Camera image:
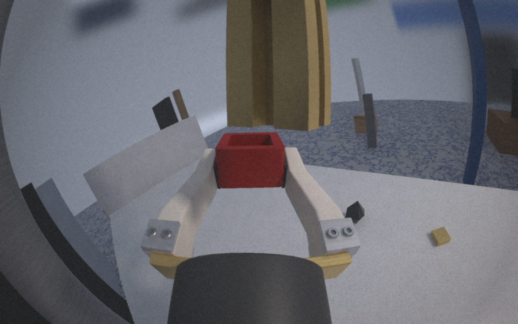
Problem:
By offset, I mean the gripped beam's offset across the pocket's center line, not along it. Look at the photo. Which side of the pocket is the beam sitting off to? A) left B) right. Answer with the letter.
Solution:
B

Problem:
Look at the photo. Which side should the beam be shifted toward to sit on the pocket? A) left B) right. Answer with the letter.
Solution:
A

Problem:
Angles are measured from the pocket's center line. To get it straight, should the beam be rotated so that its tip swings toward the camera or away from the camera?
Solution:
Away from the camera

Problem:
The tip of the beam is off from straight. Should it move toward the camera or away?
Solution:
away

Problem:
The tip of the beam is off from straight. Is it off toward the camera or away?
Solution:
toward

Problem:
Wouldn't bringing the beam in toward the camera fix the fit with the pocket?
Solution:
No
